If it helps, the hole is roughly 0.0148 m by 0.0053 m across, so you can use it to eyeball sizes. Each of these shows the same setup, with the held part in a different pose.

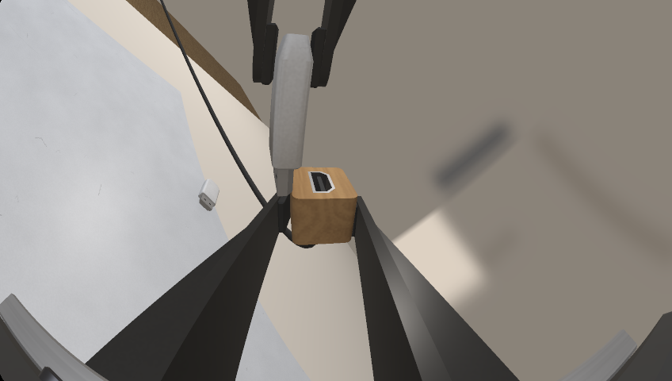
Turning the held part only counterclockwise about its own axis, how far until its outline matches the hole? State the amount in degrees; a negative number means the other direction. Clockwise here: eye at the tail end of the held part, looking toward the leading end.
-7

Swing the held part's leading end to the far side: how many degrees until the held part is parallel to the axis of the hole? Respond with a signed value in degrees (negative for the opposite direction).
-6

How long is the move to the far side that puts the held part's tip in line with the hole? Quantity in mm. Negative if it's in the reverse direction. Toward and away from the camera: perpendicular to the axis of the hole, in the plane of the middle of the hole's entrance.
5

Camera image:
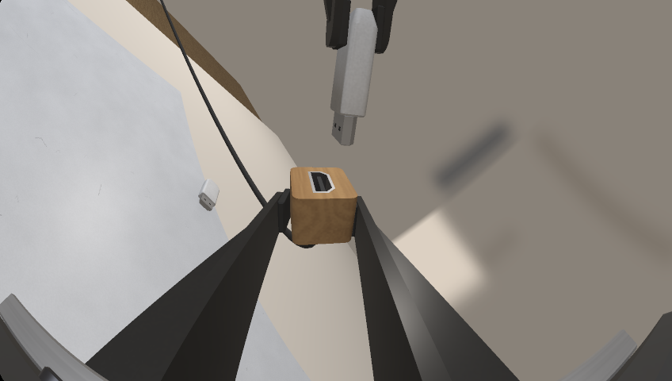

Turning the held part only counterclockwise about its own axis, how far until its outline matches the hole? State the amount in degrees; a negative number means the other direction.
0

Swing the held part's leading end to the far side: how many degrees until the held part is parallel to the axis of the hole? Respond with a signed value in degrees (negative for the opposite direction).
1

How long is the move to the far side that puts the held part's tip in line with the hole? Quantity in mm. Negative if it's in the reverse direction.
-5

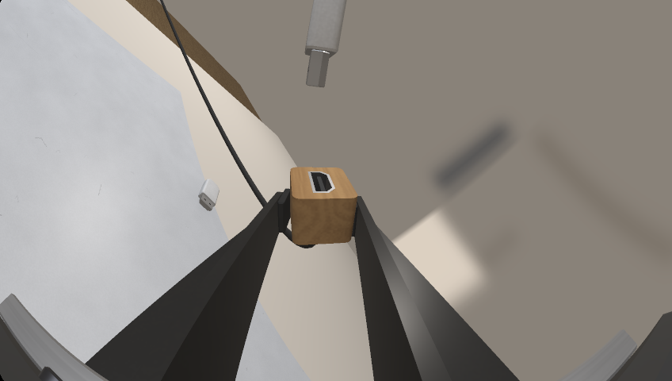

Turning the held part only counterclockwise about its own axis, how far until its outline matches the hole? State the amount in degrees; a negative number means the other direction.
3

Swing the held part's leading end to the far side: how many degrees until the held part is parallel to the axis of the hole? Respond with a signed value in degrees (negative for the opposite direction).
0

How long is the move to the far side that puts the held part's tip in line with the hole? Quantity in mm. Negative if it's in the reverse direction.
4

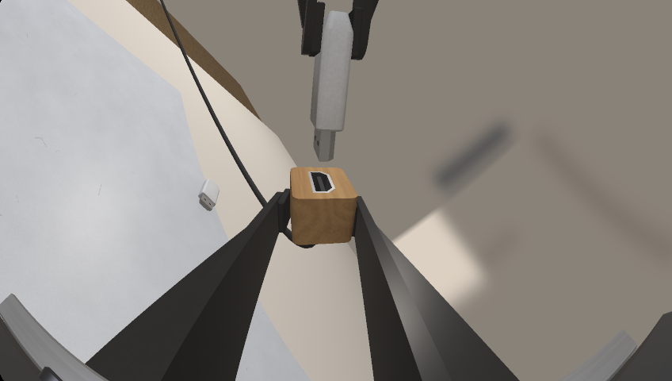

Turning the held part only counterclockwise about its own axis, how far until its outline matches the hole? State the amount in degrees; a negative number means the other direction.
0

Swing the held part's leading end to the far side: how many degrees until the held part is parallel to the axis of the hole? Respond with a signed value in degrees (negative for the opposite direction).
0

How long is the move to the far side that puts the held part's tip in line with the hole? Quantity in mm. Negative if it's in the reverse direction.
0

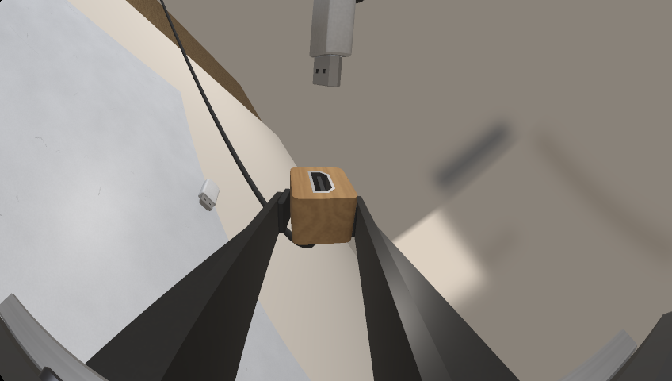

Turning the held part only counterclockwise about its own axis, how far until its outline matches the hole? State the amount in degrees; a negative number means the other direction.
-11

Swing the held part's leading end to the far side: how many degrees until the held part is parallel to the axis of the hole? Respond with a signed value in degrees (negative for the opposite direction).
-1

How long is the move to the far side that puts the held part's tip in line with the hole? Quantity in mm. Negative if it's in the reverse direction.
-4

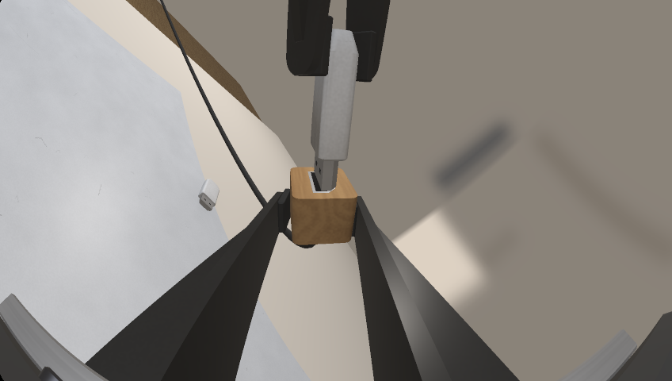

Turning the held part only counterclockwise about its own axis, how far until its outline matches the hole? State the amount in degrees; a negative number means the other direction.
-2

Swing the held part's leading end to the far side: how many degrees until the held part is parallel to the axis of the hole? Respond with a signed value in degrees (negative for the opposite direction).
0

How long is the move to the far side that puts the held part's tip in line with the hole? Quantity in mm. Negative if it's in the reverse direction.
5

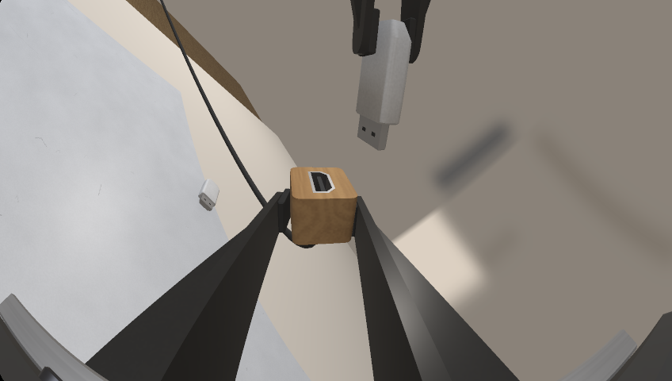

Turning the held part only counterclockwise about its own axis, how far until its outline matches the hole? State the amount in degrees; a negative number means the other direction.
-13

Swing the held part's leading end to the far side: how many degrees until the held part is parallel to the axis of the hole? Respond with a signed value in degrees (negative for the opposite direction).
-4

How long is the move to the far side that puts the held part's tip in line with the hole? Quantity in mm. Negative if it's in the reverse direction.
-11

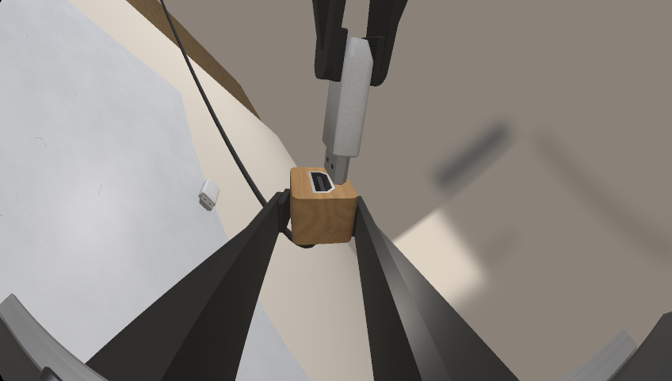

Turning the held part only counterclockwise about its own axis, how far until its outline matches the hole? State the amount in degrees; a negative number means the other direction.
-3

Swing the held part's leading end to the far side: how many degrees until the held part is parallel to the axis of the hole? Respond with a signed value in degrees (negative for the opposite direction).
1

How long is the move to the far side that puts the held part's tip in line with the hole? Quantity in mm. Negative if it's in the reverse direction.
0
